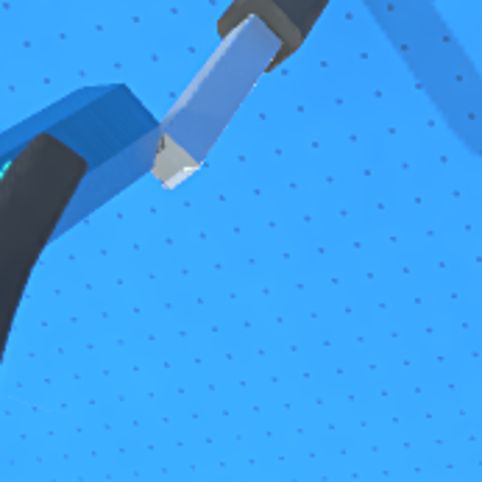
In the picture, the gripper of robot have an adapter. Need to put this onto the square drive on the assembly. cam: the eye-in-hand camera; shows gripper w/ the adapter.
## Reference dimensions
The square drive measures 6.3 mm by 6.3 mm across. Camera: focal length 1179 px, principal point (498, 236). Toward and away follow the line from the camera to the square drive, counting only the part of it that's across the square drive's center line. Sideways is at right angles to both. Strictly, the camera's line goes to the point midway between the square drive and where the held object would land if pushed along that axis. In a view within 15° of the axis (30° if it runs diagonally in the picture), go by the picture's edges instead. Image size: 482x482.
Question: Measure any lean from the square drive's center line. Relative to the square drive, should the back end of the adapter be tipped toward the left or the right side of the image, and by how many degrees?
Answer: Toward the right side, 12 degrees

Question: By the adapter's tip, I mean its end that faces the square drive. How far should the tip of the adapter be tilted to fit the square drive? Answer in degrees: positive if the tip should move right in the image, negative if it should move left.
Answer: -12°

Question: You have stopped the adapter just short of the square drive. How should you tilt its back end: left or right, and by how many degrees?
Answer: Right, 12°

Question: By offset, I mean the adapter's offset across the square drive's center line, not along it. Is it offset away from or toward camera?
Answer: Toward

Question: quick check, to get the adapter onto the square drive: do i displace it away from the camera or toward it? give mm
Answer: away from the camera, 2.3 mm

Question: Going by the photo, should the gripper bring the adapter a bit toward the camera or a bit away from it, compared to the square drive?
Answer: A bit away from the camera, 2.3 mm.

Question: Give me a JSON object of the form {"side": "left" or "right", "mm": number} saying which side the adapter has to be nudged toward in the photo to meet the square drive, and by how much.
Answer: {"side": "right", "mm": 7.1}

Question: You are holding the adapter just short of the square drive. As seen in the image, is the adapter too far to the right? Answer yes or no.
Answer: No

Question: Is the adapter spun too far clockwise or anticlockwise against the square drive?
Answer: anticlockwise

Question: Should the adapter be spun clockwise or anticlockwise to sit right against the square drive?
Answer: clockwise
